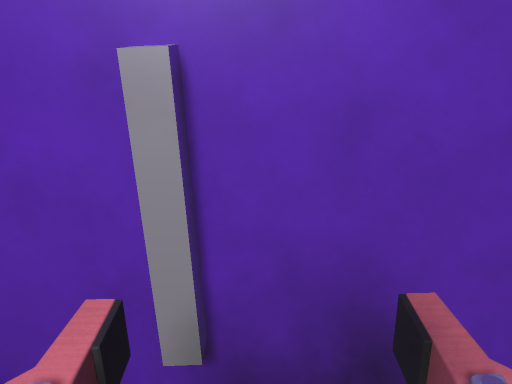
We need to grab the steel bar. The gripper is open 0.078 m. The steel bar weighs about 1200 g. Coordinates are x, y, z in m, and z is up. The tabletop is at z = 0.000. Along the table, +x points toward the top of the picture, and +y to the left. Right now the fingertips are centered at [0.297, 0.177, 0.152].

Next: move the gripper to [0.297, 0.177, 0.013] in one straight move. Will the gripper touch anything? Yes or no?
Yes

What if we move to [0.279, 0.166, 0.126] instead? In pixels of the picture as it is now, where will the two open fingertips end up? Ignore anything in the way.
[183, 321] and [399, 317]
